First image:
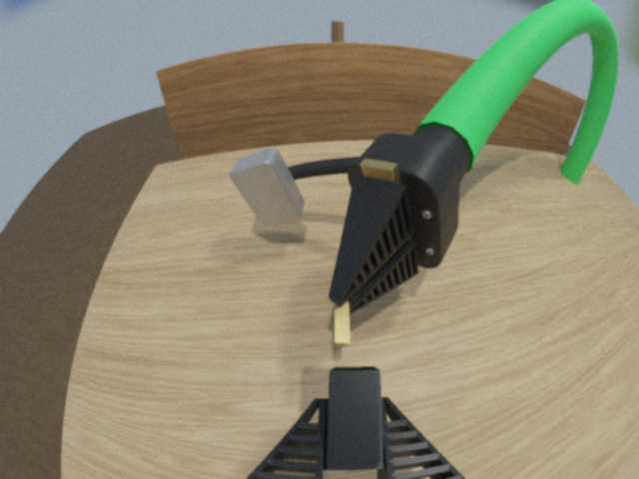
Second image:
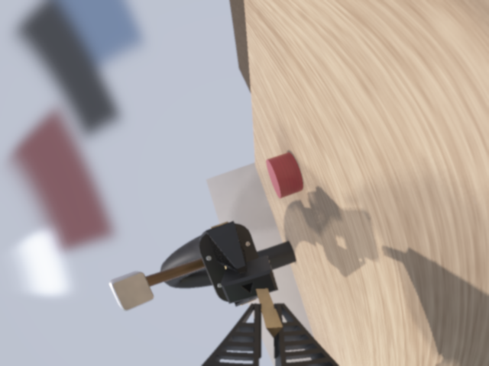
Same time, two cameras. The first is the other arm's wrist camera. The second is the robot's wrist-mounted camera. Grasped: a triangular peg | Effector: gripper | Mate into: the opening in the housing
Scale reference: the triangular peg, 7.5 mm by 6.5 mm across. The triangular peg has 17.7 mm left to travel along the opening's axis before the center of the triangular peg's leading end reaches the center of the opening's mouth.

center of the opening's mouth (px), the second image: (248, 287)
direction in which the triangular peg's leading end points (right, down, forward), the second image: [-0.04, 0.10, 0.99]
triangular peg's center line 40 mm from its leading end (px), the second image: (272, 325)
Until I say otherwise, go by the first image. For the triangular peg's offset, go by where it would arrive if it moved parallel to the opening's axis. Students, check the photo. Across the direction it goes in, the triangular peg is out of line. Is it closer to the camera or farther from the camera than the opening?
Farther
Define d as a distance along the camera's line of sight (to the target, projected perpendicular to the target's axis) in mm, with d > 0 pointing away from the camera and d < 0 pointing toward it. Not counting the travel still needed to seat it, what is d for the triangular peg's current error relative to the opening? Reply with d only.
10
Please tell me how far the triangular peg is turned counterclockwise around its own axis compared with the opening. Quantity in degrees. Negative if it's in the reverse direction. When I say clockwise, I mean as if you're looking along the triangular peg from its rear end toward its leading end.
-20
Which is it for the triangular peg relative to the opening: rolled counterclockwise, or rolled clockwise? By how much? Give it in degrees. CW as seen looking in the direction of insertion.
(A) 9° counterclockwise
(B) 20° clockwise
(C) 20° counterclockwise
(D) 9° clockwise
B
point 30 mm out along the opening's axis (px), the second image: (247, 307)
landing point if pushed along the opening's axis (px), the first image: (341, 379)
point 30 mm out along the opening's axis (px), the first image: (346, 314)
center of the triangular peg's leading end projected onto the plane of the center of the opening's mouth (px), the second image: (260, 281)
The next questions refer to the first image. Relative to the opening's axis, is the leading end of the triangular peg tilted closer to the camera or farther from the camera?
closer
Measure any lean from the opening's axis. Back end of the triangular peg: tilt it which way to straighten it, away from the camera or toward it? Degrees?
Toward the camera, 5°
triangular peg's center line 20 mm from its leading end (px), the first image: (341, 310)
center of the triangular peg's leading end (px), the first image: (341, 344)
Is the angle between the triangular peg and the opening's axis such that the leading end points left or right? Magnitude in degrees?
0°
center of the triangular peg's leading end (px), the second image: (261, 291)
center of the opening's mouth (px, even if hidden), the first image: (347, 375)
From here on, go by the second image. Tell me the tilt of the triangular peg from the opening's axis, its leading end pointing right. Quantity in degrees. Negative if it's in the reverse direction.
-5
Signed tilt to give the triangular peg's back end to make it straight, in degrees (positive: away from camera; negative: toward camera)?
+2°
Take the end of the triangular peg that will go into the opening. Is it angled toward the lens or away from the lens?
Away from the lens
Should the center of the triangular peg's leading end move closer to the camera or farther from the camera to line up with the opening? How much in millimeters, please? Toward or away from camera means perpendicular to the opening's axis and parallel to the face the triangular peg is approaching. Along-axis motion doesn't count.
farther, 5 mm
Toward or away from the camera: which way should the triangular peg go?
Away from the camera
